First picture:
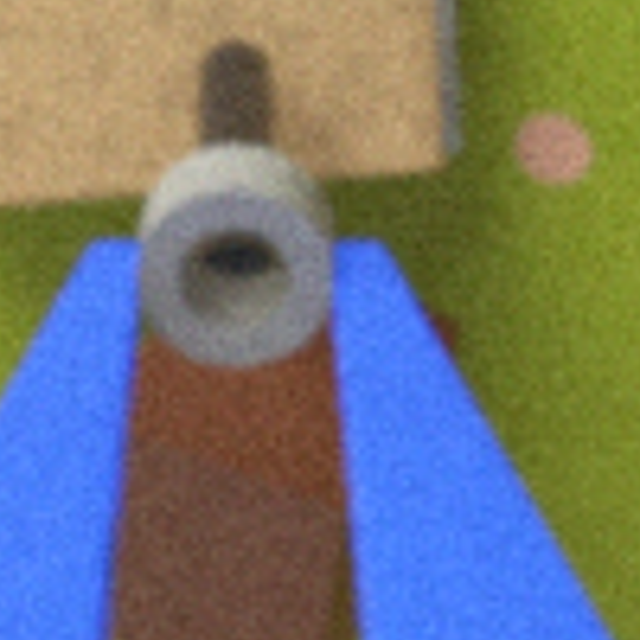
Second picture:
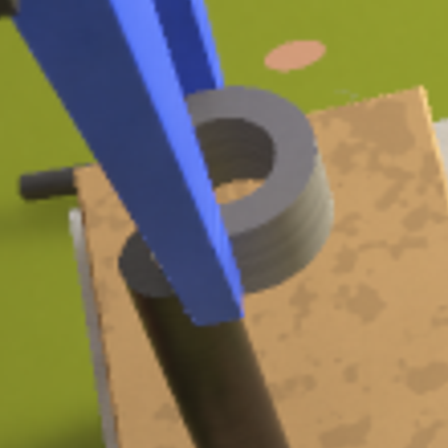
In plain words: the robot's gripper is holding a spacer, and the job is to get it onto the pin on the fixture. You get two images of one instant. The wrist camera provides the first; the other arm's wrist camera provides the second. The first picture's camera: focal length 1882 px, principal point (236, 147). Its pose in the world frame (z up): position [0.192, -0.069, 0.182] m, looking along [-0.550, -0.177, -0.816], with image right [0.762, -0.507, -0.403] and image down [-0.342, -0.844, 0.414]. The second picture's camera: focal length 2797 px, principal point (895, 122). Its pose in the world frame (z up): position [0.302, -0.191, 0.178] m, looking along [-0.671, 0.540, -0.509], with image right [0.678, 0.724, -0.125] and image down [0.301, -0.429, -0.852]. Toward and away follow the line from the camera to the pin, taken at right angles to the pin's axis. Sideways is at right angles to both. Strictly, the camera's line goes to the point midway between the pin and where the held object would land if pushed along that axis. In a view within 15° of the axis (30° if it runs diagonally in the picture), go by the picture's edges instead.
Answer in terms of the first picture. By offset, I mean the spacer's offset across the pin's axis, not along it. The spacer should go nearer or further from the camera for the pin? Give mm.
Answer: Further, 7 mm.

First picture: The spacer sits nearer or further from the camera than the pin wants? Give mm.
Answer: Nearer, 7 mm.
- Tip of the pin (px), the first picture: (235, 283)
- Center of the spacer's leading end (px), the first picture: (238, 230)
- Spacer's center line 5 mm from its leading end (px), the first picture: (236, 257)
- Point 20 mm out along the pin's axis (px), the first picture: (235, 403)
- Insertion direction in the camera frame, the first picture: [0.00, -0.42, 0.91]
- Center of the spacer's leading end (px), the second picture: (241, 222)
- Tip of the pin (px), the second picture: (167, 256)
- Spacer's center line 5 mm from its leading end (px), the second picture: (229, 188)
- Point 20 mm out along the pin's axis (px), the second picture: (114, 123)
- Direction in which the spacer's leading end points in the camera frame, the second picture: [0.01, 0.62, 0.78]
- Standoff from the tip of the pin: 4 mm
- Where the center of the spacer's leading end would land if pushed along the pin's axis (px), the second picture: (249, 245)
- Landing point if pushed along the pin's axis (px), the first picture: (238, 211)

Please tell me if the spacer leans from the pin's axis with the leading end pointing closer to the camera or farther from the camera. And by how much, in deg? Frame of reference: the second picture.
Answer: Closer, 2°
